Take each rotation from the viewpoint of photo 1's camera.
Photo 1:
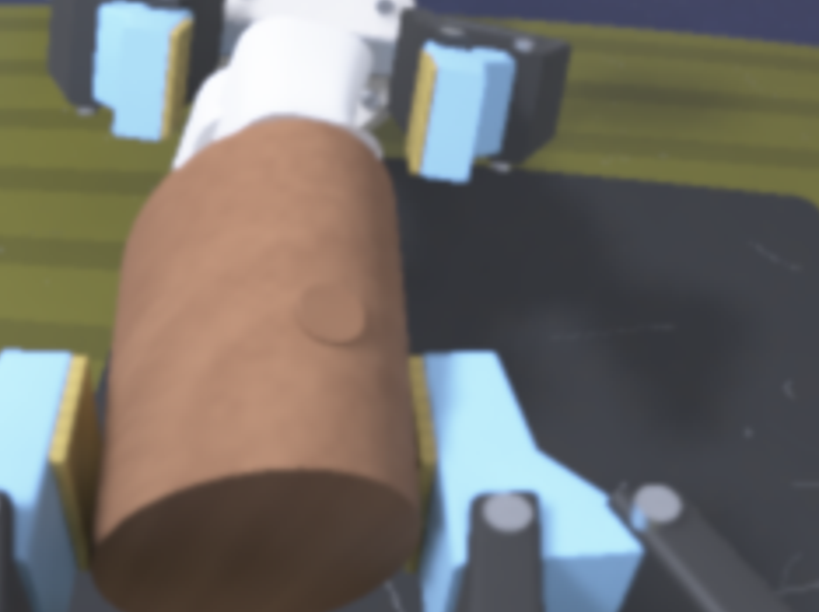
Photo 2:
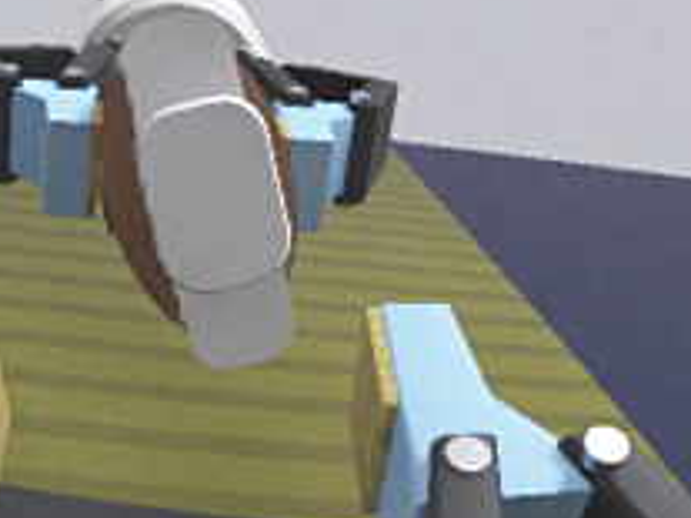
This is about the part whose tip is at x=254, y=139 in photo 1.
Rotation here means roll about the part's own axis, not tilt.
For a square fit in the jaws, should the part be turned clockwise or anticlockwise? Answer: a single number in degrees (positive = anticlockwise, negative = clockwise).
18
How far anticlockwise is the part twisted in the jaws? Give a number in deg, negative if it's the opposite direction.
-18
